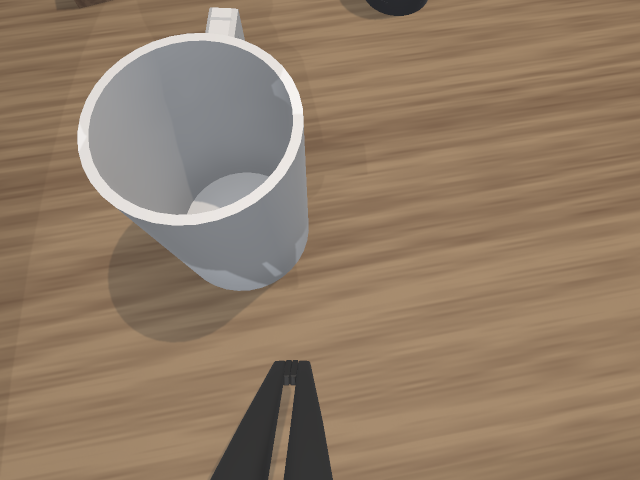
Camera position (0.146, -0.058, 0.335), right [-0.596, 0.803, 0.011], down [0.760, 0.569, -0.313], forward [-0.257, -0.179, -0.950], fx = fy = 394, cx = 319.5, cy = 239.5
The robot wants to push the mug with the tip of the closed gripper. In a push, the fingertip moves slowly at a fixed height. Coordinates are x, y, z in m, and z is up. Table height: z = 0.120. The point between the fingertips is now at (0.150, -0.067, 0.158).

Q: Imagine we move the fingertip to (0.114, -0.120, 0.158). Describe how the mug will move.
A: It slides along with almost no turn.

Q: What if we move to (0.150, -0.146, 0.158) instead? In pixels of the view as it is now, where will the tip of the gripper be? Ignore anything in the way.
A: (158, 258)

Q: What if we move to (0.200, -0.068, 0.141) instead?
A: (223, 459)

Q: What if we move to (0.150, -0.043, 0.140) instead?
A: (336, 397)

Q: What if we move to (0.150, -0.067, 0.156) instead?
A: (292, 364)

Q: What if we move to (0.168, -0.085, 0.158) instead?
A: (234, 373)

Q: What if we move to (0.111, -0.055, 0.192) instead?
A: (379, 294)
